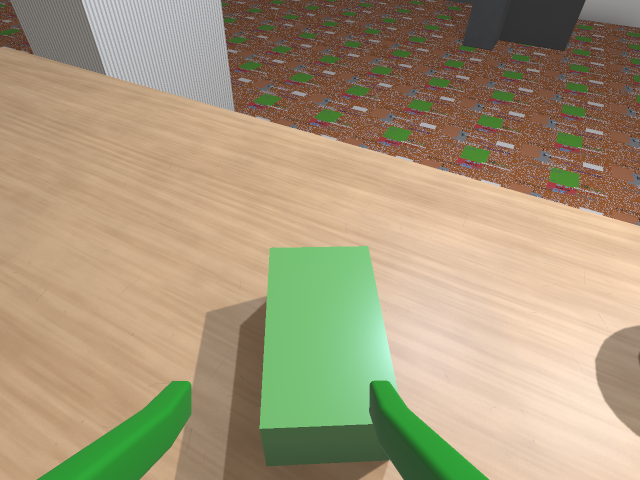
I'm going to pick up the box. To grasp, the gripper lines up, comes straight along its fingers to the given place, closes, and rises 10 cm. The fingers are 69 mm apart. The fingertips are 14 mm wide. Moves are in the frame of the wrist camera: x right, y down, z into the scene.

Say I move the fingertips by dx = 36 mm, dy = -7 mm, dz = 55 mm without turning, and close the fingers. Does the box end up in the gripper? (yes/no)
no

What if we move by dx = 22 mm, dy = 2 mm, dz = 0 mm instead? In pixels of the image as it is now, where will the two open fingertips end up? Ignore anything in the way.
(248, 403) and (425, 402)

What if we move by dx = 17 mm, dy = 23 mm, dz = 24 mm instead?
(247, 430) and (401, 429)

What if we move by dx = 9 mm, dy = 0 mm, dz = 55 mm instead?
(242, 357) and (373, 357)

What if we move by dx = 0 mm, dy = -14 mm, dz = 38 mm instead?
(216, 338) and (359, 338)

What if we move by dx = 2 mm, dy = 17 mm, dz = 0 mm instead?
(197, 443) and (375, 442)

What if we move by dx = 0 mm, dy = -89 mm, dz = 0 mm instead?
(191, 168) and (369, 171)

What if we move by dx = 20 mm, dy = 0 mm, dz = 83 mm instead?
(270, 343) and (386, 343)

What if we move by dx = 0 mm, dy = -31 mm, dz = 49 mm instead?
(222, 299) and (357, 300)
